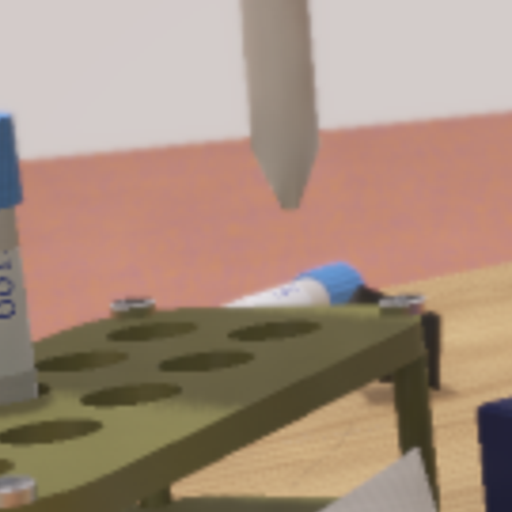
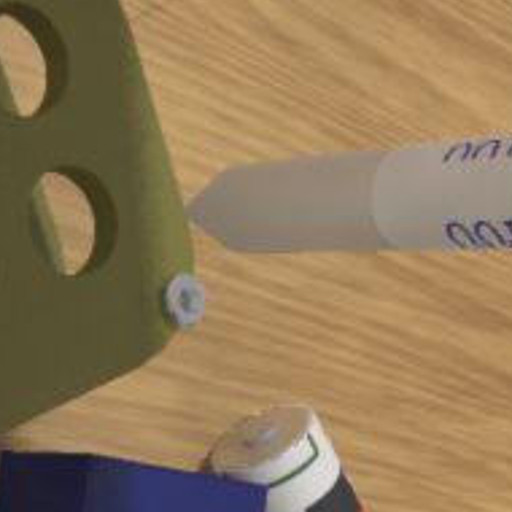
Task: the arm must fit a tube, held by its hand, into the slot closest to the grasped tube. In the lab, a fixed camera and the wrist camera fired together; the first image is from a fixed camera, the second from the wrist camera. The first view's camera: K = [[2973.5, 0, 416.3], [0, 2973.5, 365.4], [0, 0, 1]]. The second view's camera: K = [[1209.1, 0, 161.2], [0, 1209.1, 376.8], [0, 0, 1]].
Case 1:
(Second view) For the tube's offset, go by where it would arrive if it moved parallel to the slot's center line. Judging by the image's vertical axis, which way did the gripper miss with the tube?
Down
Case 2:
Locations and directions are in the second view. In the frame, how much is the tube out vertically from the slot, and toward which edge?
1.9 mm, toward the bottom edge
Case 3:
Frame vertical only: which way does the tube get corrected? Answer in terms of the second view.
Toward the top
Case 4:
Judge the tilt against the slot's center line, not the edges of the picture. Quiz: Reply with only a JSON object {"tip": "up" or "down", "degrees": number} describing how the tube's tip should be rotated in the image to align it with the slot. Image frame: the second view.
{"tip": "down", "degrees": 5}
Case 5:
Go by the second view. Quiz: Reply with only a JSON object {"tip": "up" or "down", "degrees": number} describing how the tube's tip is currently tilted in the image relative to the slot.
{"tip": "up", "degrees": 5}
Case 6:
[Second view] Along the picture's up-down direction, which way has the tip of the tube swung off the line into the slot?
Upward
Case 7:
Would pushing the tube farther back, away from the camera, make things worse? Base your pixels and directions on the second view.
Yes
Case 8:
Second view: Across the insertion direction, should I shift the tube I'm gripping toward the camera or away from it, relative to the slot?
I should shift it toward the camera.
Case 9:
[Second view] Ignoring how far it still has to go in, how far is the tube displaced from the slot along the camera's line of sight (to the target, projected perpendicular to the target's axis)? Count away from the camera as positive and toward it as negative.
+4.1 mm
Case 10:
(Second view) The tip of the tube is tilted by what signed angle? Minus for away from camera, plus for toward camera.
-5°
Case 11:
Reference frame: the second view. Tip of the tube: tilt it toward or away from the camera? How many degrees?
Toward, 5°
